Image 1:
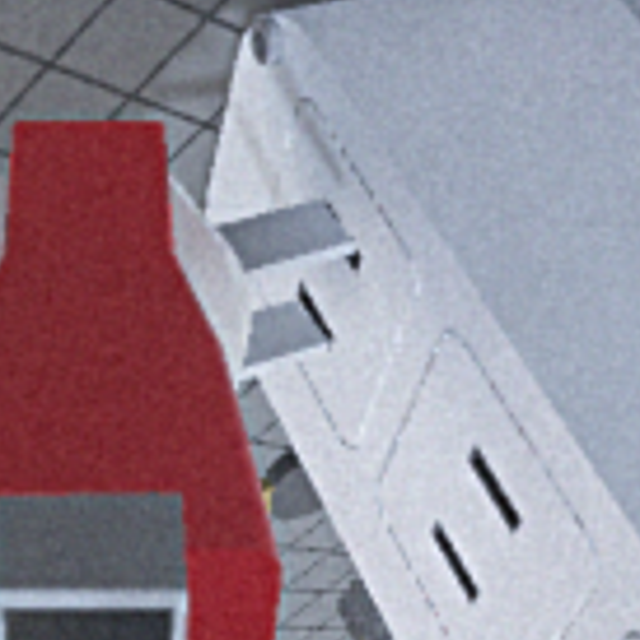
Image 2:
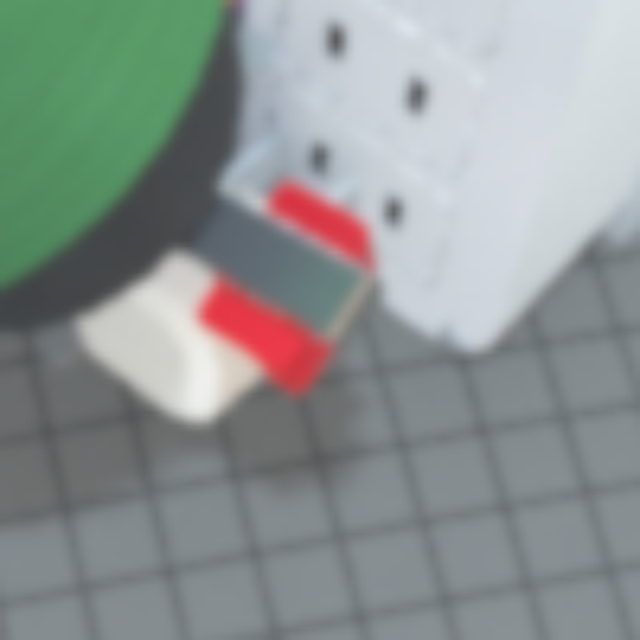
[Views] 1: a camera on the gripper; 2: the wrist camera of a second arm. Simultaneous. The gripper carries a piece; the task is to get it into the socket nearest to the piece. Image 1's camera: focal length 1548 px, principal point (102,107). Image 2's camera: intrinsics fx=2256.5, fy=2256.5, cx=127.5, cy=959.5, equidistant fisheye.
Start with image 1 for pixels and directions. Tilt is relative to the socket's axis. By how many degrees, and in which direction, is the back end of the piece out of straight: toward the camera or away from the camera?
6°, toward the camera
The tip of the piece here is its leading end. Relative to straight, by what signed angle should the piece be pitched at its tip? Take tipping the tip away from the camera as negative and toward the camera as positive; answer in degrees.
+6°
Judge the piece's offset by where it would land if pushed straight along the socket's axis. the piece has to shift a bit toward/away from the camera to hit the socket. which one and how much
away, 4.9 mm
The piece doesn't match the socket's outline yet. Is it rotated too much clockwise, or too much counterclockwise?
It's rotated too much counterclockwise.
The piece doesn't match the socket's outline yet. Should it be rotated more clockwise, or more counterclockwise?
It should be rotated more clockwise.
